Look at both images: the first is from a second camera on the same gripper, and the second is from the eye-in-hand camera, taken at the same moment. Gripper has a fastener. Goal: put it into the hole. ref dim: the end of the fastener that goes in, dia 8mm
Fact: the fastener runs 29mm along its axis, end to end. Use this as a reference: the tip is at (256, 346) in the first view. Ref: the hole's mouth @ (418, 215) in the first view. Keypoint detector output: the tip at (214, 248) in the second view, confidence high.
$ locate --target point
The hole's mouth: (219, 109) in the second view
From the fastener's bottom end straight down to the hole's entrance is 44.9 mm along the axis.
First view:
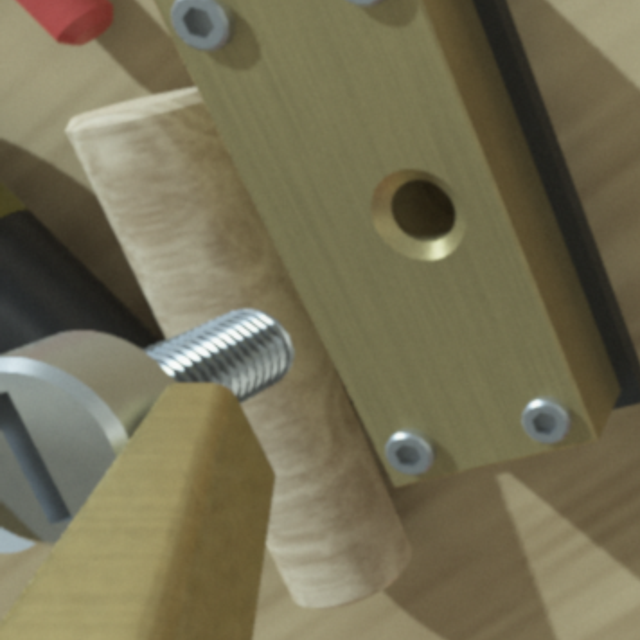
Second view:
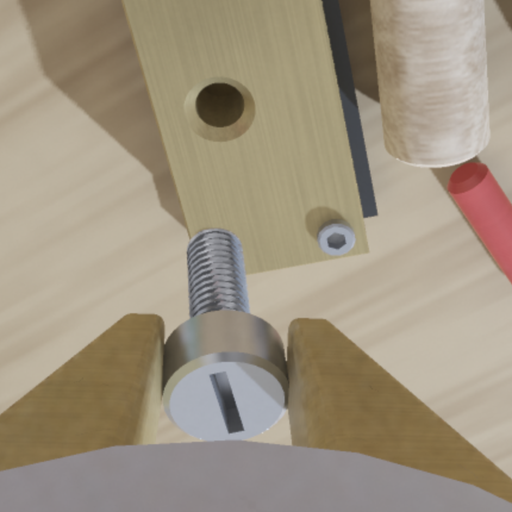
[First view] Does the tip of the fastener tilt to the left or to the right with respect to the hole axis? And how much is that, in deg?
right, 4 degrees
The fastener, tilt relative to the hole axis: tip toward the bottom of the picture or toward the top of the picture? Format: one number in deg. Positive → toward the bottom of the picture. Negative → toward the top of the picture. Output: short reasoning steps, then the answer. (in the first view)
Tip at (256, 346)
20 mm back along its center line: (115, 416)
If it were straight, that would be at (139, 441)
The difference has a component of 24.6 px toward the top of the picture
At about 11.5 px/mm, that's 24.6 / 11.5 = 2.1 mm
Its back end leans asin(2.1 / 20) = 6° that way, so its tip points toward the bottom of the picture
=> 6
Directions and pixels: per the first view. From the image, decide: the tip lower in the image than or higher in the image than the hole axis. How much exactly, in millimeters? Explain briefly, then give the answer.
Tip at (256, 346), hole at (418, 215)
Gap along the axis ≈ 44.9 mm
Pushed straight in, it lands at (418, 215)
Its miss has a component of 0.5 px toward the bottom of the picture
Scale that way ≈ 7.44 px/mm
Offset = 0.5 / 7.44 = 0.1 mm
=> lower, 0.1 mm
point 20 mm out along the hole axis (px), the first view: (358, 263)
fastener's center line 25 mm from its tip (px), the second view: (225, 378)
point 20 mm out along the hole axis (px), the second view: (217, 164)
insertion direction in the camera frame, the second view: [0.01, -0.50, 0.86]
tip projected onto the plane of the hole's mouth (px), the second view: (219, 109)
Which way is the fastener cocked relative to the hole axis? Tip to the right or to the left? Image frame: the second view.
left
